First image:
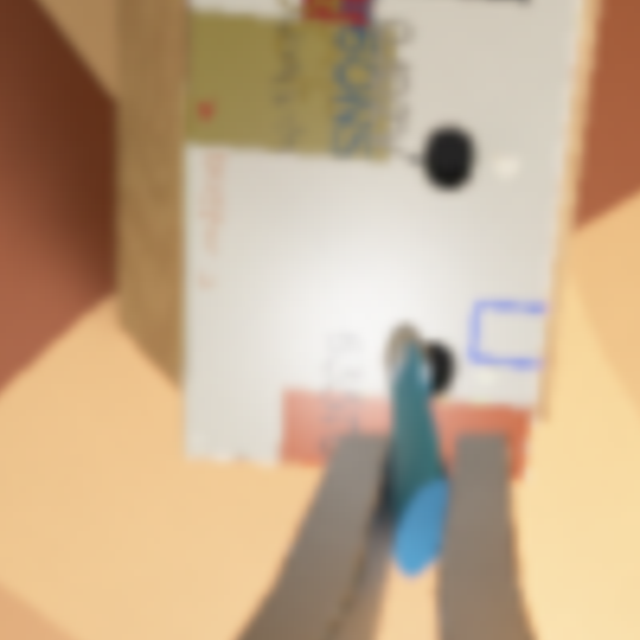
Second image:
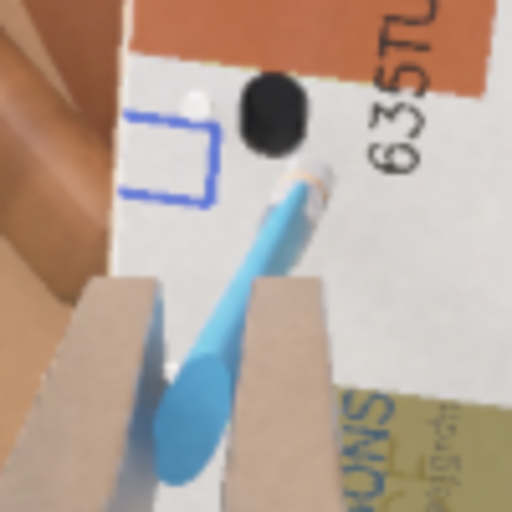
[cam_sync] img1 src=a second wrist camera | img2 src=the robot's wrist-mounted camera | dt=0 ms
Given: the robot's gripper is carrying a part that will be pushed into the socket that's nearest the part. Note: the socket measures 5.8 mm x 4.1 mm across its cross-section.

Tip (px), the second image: [306, 187]
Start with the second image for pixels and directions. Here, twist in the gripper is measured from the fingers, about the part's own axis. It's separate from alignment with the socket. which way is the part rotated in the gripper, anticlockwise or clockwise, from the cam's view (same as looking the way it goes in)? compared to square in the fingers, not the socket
clockwise
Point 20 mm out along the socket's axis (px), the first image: [423, 476]
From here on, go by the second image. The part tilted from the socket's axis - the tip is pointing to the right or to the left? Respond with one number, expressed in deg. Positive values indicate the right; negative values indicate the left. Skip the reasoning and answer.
6
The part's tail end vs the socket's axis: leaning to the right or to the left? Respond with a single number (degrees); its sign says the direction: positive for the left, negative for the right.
6
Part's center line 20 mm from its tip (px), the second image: [237, 326]
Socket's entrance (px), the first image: [431, 369]
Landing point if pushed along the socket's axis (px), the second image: [310, 170]
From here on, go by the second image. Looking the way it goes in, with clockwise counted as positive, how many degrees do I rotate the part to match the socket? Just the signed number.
-13
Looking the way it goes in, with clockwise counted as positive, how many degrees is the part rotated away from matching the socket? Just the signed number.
+13
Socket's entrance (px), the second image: [273, 115]
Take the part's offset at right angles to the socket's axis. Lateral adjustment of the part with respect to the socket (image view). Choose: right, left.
Left
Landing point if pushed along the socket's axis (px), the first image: [403, 331]
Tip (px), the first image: [402, 344]
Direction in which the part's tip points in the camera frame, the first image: [-0.16, -0.48, 0.86]
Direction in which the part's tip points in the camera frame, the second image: [0.15, -0.43, 0.89]
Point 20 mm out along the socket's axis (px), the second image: [234, 252]
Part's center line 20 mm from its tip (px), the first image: [415, 455]
